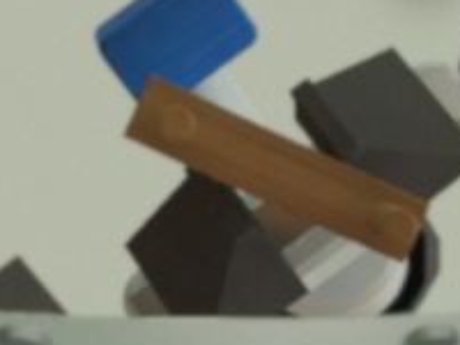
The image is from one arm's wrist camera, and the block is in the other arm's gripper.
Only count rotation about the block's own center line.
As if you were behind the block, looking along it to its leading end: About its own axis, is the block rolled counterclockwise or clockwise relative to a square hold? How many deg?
29° clockwise
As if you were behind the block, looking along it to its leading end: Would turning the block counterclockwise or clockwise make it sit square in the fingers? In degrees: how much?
29° counterclockwise
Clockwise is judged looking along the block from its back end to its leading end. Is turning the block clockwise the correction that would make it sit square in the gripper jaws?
No
